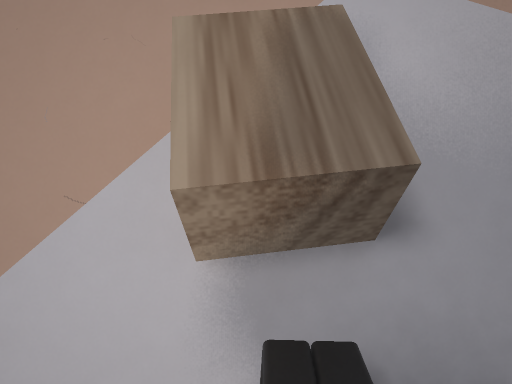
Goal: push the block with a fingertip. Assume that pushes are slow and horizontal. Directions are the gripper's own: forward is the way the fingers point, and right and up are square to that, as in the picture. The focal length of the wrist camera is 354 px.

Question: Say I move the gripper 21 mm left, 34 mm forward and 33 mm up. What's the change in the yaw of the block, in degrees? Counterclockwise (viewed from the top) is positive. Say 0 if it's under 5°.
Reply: -18

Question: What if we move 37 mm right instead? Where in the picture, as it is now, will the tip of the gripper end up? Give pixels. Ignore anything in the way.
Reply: (494, 379)

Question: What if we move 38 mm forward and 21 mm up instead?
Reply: (295, 221)

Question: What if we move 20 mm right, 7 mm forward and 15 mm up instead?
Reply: (404, 291)
